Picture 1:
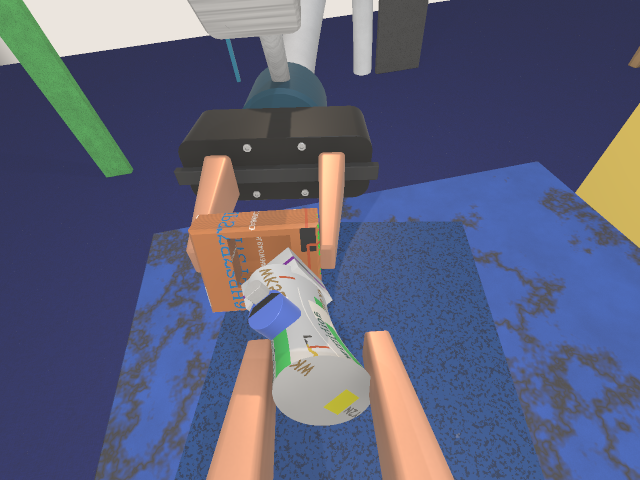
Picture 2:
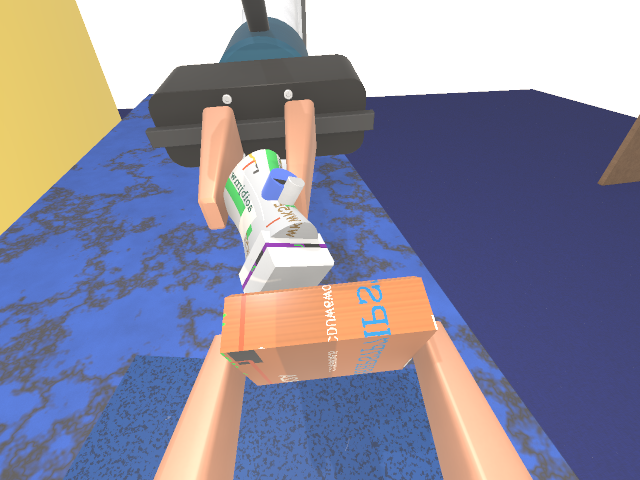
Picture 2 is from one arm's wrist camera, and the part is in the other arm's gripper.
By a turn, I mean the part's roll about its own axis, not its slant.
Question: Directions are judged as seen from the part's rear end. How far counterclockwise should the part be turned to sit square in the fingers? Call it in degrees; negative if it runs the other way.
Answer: -32
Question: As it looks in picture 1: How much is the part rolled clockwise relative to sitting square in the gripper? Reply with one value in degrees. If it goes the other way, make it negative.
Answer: -32
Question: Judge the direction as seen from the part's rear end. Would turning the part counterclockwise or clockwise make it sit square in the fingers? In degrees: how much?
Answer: 32 degrees clockwise
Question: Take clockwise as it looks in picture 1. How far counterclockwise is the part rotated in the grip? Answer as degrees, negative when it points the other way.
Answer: 32
